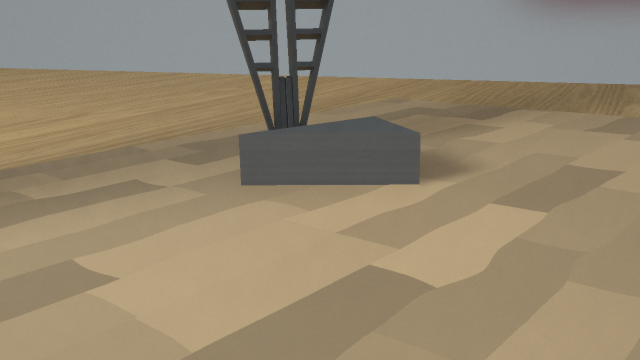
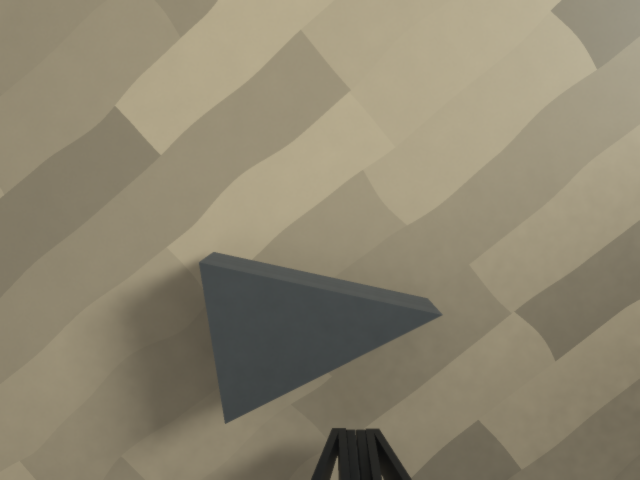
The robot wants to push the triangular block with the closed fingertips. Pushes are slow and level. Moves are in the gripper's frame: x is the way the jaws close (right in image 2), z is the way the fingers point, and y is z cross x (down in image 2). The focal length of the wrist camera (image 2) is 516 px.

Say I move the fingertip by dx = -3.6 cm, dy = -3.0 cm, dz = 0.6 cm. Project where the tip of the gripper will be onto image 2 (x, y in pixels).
(210, 317)

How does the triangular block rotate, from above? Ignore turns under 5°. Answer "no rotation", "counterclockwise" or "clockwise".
clockwise
